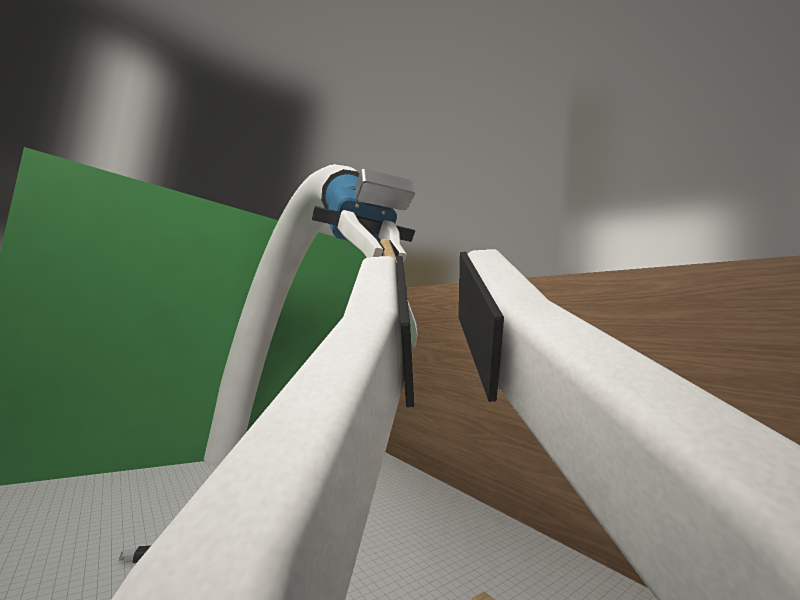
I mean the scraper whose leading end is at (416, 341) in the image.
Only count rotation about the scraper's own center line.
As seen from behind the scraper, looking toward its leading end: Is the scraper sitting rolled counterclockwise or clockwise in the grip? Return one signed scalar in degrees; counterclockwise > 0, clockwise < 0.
-15

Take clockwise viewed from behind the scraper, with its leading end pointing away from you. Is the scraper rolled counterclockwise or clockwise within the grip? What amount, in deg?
Clockwise, 15 degrees

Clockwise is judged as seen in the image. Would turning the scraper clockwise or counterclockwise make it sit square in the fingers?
Clockwise
